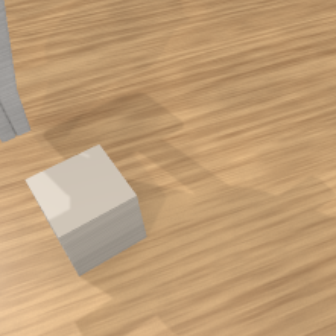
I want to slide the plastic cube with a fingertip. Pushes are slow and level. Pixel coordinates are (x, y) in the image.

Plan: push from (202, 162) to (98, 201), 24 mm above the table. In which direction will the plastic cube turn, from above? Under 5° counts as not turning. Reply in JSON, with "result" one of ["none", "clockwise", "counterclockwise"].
{"result": "none"}
